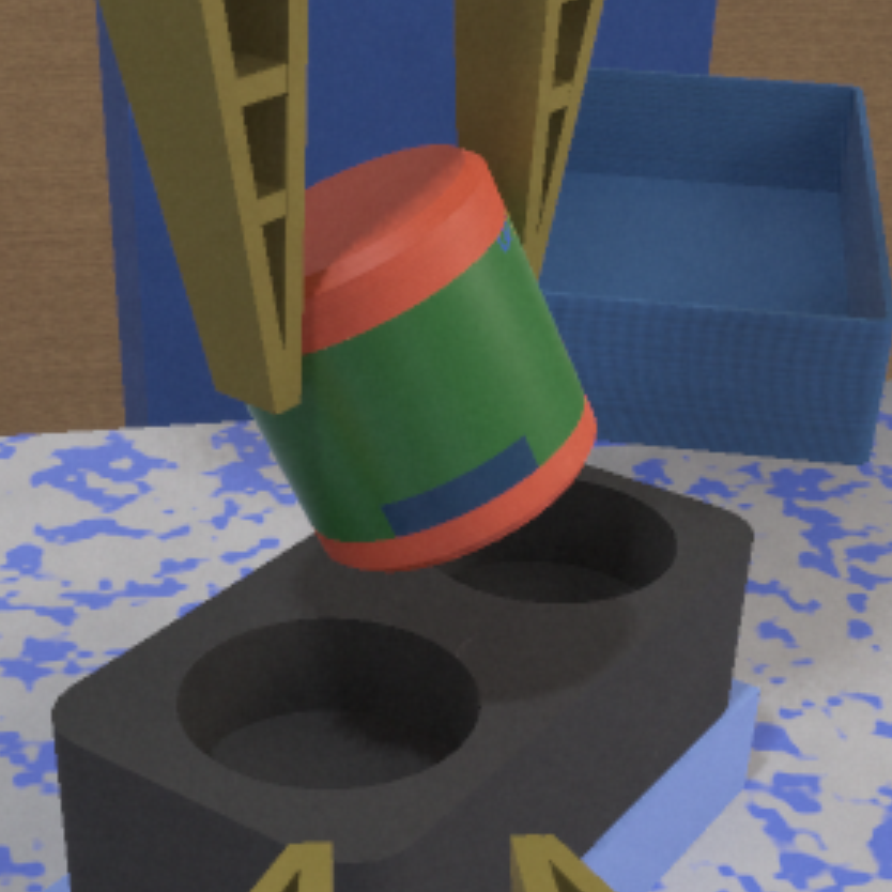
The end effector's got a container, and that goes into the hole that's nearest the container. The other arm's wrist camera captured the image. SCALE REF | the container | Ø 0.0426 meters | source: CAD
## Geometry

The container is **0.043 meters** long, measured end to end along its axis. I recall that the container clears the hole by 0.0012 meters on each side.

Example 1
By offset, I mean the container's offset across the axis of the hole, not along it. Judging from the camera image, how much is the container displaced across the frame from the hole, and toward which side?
18.6 mm toward the right

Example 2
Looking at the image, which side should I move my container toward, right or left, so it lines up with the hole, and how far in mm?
Left, 18.6 mm

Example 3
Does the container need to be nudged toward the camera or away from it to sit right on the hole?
Toward it

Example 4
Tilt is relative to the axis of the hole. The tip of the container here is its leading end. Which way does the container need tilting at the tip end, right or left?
Left

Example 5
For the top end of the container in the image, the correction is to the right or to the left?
right

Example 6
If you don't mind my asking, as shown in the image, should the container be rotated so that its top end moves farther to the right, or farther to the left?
Its top end should move 26° farther to the right.
